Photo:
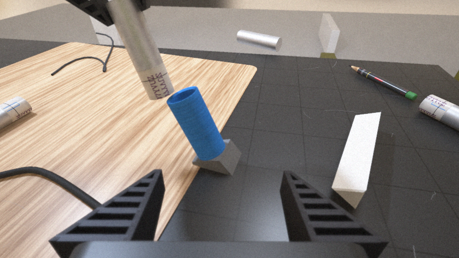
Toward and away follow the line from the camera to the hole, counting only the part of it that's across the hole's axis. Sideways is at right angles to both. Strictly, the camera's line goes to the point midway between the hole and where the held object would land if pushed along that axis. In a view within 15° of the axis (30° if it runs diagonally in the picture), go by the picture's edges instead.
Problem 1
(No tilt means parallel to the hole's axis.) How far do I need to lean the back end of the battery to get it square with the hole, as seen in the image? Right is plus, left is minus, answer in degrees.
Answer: -6.4°
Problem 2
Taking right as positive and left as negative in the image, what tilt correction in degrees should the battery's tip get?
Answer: 6.4°
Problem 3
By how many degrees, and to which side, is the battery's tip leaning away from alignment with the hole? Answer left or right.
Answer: 6.4 degrees, left
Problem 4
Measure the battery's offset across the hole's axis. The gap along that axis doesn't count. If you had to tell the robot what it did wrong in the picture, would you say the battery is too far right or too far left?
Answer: I'd say it's too far left.
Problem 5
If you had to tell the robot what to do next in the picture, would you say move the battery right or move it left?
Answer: I'd say move it right.
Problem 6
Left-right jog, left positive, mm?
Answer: -14 mm
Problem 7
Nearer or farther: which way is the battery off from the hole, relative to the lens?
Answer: Farther
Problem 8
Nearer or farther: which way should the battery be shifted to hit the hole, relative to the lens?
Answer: Nearer
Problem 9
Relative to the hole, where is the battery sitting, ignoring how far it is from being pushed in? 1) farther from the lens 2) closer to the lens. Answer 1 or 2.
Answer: 1
